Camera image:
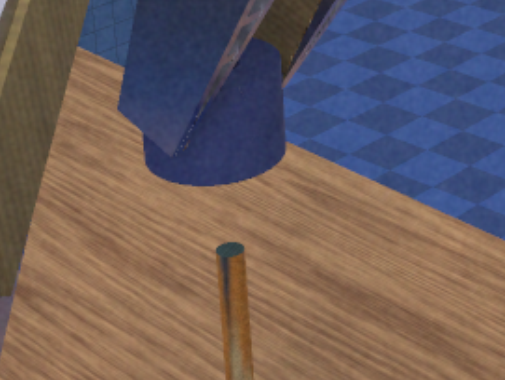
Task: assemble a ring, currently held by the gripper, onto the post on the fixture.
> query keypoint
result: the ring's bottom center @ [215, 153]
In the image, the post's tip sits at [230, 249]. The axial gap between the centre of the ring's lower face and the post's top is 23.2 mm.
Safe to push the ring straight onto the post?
Yes. It's lined up and straight, so slide it straight on.
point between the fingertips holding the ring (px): [204, 97]
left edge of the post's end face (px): [215, 251]
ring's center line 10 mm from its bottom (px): [212, 108]
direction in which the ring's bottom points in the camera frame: [0.03, 0.95, 0.30]
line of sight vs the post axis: 60°
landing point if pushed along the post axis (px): [223, 254]
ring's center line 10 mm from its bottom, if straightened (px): [212, 108]
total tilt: 0°
